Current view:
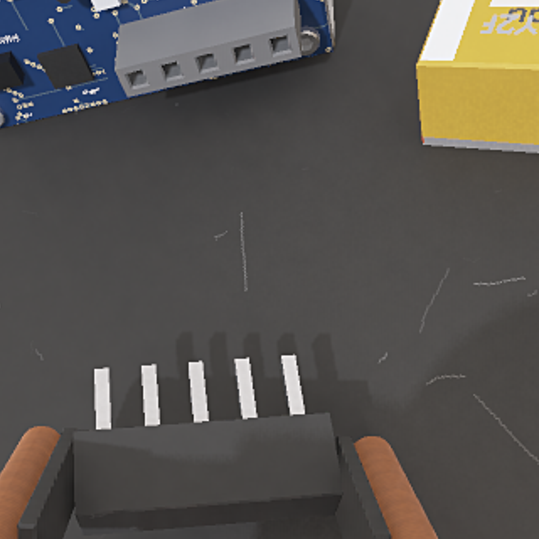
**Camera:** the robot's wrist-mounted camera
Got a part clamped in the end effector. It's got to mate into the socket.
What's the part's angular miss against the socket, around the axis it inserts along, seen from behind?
18 degrees clockwise

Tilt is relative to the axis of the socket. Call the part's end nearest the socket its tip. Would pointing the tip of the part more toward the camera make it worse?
No

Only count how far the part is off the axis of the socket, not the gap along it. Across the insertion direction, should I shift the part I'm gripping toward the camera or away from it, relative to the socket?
I should shift it away from the camera.

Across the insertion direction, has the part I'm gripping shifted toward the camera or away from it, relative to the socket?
It has shifted toward the camera.

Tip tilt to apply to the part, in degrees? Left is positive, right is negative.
-7°

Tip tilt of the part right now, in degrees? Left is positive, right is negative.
+7°
